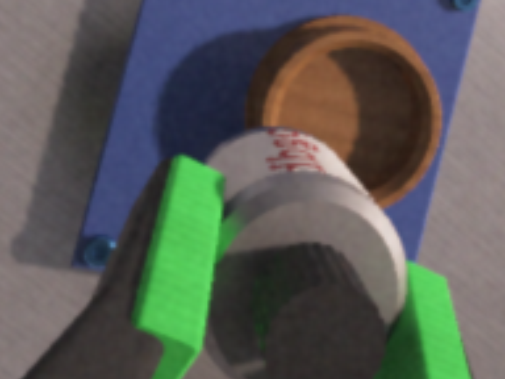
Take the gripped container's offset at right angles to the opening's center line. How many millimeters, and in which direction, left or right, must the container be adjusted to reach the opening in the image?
22.5 mm, right
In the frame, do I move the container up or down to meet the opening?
up
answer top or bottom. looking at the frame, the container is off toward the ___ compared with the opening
bottom
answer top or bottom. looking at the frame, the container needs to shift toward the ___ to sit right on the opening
top
